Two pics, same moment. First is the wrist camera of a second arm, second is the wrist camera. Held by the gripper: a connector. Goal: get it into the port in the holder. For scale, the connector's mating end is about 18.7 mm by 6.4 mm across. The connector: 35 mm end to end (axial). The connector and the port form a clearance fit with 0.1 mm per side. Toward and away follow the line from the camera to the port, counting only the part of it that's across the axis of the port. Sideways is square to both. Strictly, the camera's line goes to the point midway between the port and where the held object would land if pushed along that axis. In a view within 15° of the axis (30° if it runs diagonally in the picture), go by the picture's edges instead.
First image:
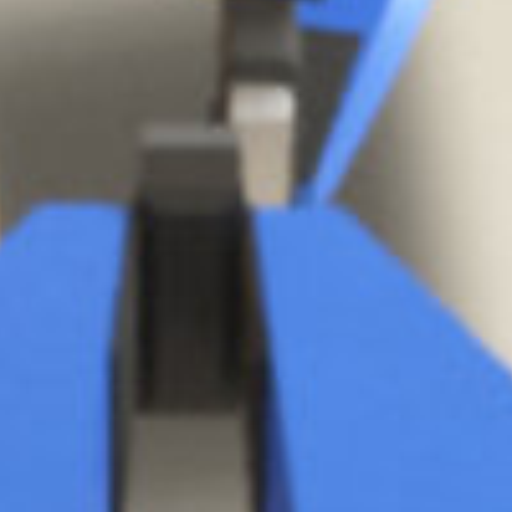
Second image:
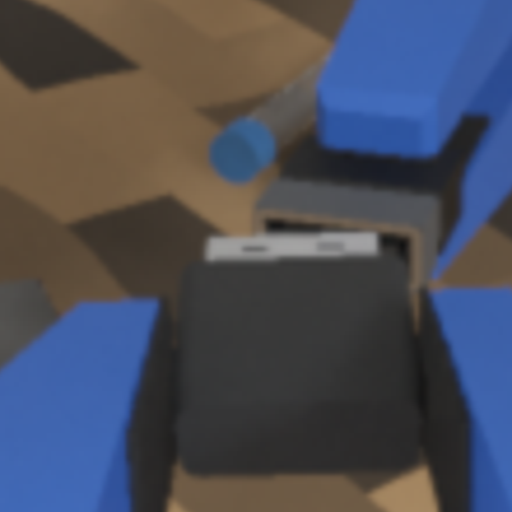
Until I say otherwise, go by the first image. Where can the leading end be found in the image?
[259, 190]
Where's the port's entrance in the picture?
[191, 230]
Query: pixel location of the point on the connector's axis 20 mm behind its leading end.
[255, 94]
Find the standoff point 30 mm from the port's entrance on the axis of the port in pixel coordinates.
[193, 155]
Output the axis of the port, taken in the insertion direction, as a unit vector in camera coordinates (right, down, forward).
[-0.03, 0.31, -0.95]
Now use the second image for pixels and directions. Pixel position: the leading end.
[292, 258]
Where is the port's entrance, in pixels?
[337, 250]
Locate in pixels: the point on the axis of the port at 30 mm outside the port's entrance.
[257, 379]
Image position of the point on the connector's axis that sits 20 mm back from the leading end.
[296, 353]
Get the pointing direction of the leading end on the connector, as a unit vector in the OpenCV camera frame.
[-0.01, -0.52, 0.85]
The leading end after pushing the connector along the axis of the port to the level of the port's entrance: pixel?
[334, 196]
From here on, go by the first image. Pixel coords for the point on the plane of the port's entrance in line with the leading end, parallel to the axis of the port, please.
[263, 234]
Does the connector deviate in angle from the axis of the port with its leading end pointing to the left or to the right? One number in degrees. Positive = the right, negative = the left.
-1
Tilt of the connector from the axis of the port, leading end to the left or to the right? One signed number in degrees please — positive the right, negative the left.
-1
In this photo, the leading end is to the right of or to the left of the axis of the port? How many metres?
Right, 0.0073 m
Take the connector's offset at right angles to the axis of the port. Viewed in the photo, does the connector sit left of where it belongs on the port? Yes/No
No
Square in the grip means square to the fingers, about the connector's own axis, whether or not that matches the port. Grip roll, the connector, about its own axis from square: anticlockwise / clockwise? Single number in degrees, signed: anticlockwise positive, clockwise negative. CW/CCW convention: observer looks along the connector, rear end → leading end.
0
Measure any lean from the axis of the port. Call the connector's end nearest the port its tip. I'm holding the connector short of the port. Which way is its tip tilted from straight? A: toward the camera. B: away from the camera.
B
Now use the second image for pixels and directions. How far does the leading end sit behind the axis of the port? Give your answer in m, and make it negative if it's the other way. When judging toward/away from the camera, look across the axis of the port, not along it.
-0.0062
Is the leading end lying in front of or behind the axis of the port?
In front
